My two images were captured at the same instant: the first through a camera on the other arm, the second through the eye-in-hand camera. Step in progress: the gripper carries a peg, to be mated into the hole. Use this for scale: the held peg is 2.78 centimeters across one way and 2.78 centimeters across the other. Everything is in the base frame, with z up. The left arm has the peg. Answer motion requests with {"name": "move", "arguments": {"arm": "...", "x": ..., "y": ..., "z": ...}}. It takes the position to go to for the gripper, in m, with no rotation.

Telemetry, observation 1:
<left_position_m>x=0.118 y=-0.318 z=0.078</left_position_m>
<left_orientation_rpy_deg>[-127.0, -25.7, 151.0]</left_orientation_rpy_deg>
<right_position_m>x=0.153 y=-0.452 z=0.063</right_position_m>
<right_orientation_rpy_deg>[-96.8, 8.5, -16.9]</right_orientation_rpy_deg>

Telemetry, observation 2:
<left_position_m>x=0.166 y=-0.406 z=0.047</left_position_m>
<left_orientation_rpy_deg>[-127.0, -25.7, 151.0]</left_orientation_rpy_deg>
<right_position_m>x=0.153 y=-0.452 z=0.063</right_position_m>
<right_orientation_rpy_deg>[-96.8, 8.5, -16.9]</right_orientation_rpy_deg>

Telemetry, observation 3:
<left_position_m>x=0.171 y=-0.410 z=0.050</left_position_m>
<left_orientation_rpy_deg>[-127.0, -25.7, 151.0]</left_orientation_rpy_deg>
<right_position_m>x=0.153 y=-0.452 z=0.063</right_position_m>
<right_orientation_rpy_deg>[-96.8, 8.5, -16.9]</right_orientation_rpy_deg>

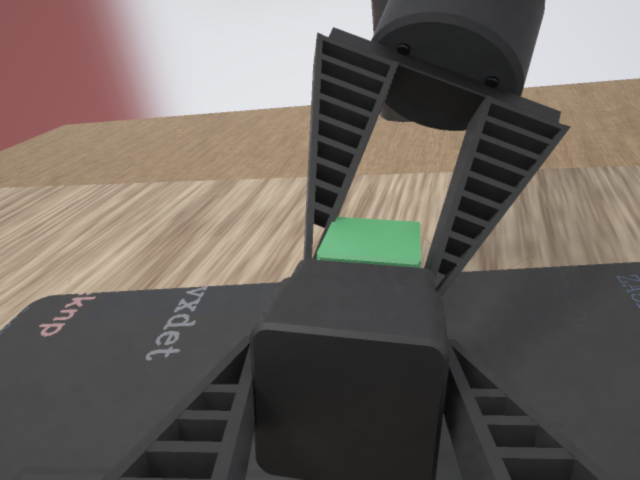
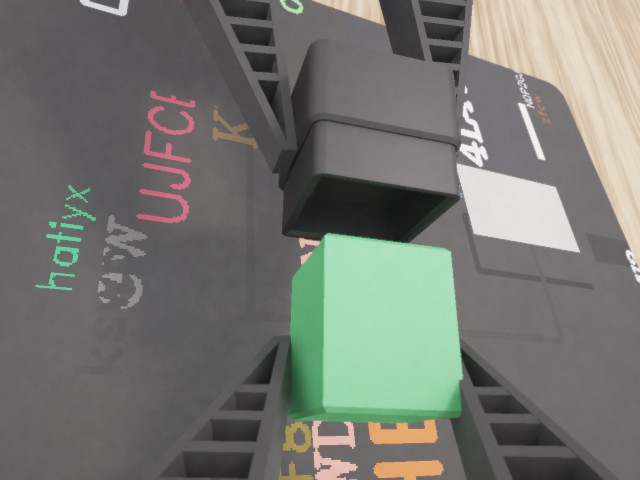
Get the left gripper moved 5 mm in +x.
{"name": "move", "arguments": {"arm": "left", "x": 0.176, "y": -0.410, "z": 0.050}}
